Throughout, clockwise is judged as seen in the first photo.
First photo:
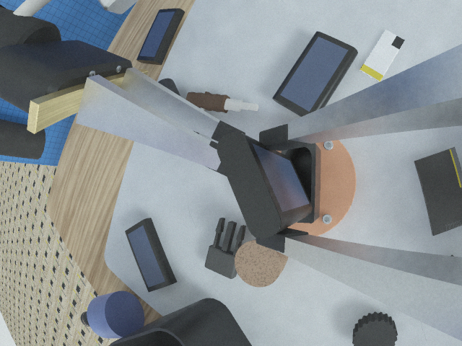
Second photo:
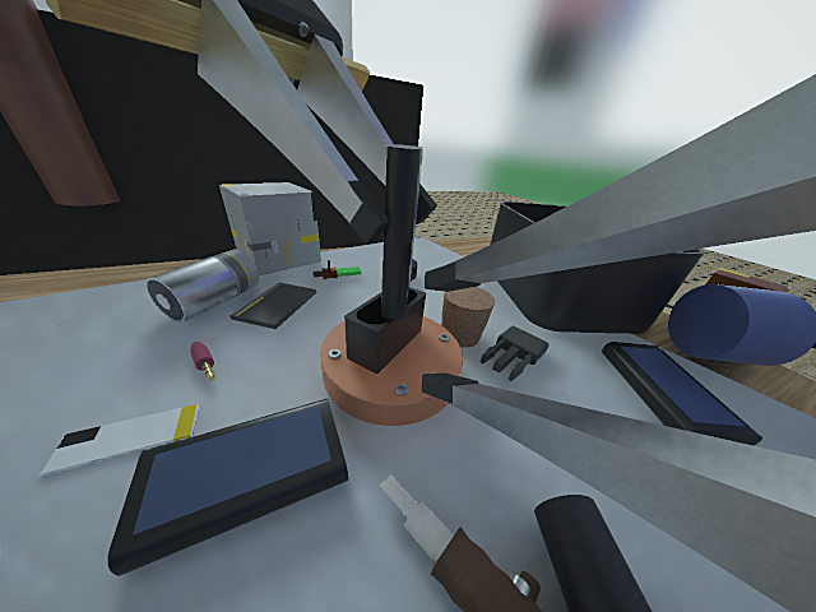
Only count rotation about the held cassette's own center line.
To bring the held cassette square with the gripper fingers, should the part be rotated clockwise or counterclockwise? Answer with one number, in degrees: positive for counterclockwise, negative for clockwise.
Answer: -26
